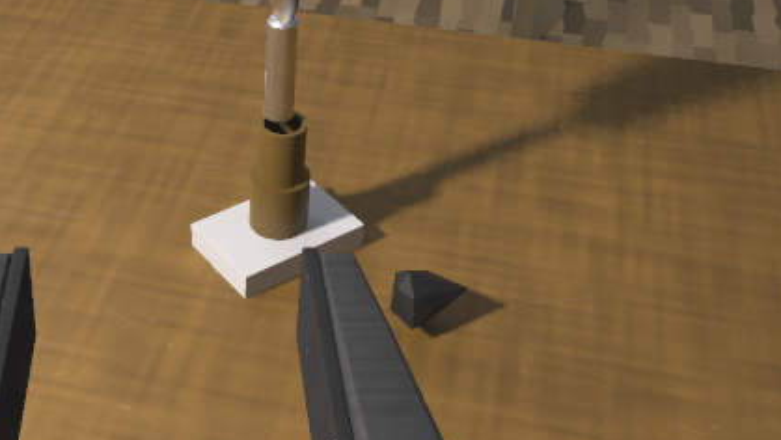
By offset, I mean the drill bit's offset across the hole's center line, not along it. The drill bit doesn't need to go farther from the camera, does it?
No, it doesn't.

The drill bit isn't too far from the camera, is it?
Yes, it is.

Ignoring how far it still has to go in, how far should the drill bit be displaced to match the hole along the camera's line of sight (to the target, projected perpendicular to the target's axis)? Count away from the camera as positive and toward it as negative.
-1.9 mm

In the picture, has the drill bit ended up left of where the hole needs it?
Yes

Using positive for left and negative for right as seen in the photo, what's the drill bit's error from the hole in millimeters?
+1.3 mm
